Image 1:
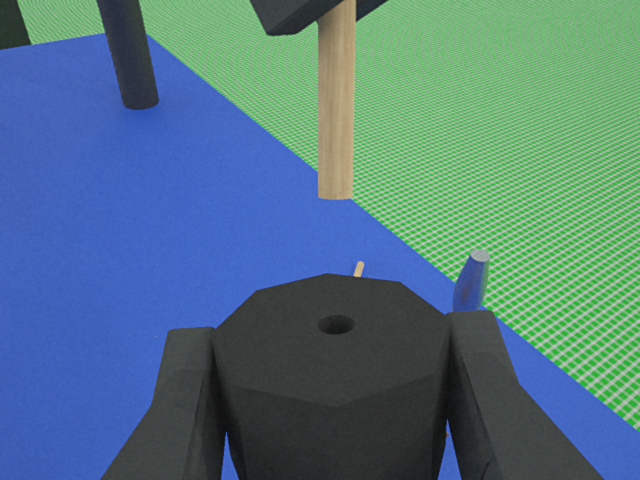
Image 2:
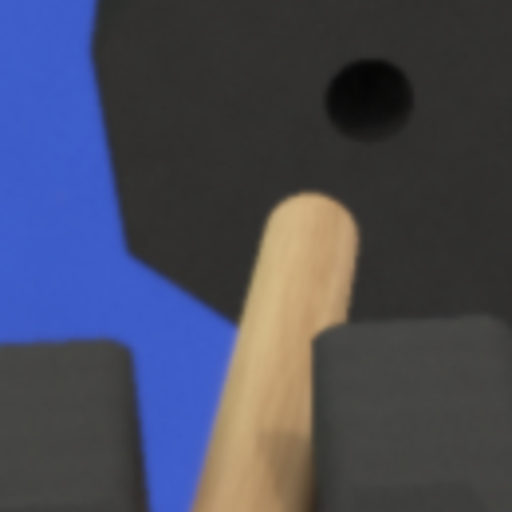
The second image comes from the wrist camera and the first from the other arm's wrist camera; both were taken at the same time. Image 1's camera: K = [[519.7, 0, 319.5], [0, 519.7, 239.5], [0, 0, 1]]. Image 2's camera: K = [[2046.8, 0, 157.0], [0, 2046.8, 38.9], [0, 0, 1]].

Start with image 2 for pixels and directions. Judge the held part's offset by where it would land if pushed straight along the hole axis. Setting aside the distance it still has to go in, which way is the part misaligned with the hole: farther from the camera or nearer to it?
Farther
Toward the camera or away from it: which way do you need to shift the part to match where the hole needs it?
Toward
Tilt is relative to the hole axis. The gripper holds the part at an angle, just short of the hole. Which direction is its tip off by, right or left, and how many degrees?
Right, 8.5 degrees
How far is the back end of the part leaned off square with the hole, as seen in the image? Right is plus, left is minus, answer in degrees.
-8.5°
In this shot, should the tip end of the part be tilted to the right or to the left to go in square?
It should be tilted to the left.
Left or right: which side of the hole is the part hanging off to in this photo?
left
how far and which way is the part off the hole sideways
6 mm left
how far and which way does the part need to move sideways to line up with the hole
6 mm right
